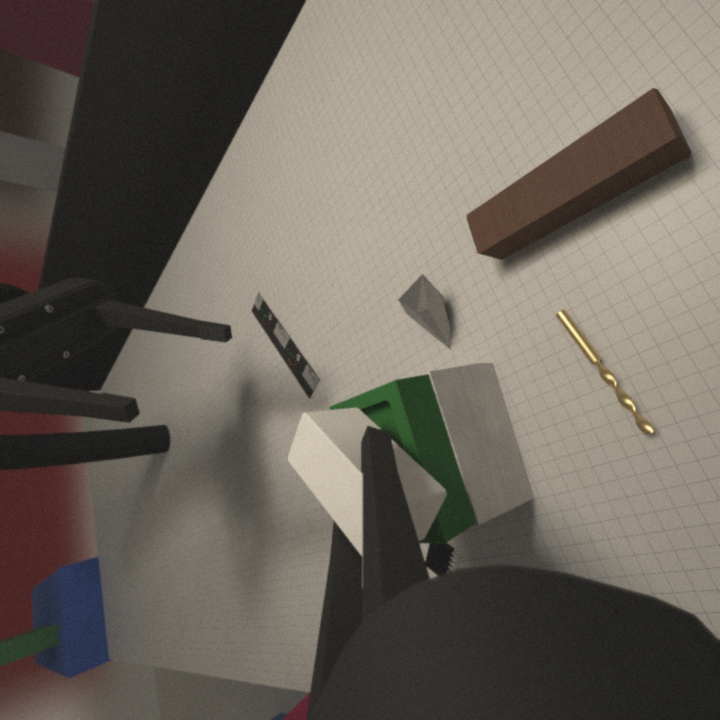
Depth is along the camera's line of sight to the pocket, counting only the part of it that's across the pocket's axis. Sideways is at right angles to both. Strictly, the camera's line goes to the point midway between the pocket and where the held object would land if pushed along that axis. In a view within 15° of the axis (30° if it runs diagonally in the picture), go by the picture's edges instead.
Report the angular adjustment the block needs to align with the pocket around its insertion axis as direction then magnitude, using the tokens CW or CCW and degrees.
CW 43
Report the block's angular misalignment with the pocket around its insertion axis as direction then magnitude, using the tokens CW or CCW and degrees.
CCW 43
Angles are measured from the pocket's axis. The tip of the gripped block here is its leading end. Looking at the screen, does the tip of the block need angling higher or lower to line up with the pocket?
Higher
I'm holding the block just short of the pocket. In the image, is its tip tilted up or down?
Down
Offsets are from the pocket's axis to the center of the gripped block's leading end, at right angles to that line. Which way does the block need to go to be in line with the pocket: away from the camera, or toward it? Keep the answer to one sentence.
It needs to go away from the camera.
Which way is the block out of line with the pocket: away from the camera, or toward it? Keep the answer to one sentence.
It is out of line toward the camera.
